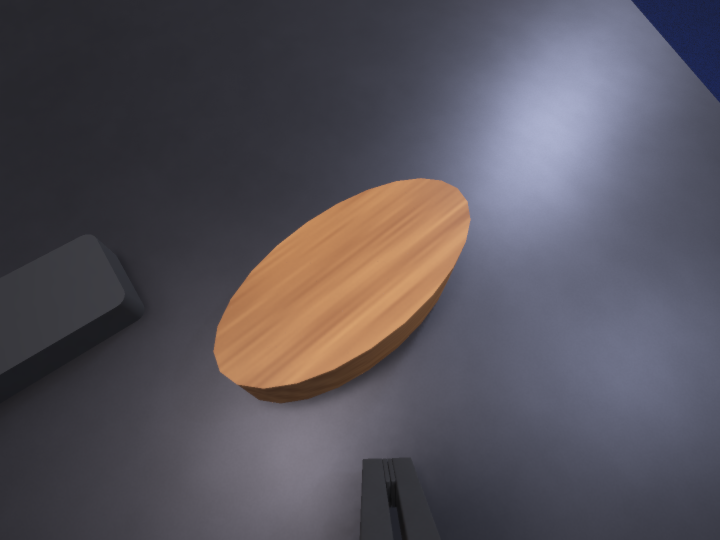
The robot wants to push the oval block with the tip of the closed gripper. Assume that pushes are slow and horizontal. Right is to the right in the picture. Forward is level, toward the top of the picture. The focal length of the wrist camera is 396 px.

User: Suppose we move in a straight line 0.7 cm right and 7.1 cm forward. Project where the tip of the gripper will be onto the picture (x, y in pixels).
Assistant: (397, 291)

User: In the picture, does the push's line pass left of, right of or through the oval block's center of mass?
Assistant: Right of it

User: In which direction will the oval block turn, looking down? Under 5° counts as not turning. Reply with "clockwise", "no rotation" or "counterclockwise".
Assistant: counterclockwise

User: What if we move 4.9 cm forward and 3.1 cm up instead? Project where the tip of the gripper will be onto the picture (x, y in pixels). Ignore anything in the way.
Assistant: (388, 314)

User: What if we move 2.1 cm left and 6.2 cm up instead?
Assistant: (308, 470)
